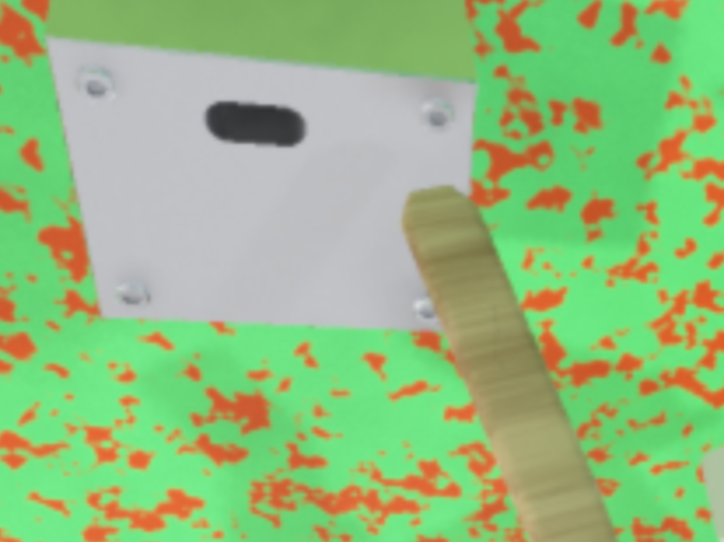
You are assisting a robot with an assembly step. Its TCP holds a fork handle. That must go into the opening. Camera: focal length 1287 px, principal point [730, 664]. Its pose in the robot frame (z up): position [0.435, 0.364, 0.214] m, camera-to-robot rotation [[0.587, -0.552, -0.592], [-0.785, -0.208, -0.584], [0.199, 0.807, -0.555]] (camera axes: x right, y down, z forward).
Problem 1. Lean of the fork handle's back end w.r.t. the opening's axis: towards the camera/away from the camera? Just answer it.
away
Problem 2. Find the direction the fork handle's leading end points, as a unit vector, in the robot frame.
[0.11, 0.34, -0.94]
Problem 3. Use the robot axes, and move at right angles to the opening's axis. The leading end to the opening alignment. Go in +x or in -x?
-x
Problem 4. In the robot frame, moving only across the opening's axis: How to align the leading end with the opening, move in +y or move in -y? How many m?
0.0205 m +y
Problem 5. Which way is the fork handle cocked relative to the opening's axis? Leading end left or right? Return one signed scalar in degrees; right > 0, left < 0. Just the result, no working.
-15
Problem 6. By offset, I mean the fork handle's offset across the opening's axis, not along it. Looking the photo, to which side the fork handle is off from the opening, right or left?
Right
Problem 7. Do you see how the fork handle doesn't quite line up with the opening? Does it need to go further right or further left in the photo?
It needs to go further left.
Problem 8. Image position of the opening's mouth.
[256, 124]
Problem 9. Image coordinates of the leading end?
[430, 193]
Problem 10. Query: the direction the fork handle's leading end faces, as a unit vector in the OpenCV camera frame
[-0.39, -0.88, 0.26]
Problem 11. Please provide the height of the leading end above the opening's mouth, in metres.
0.0154
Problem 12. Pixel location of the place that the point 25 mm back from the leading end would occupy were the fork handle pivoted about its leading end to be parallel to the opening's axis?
[443, 310]
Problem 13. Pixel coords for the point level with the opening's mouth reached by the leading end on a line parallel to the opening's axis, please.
[423, 130]
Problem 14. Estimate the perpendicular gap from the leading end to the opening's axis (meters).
0.0231
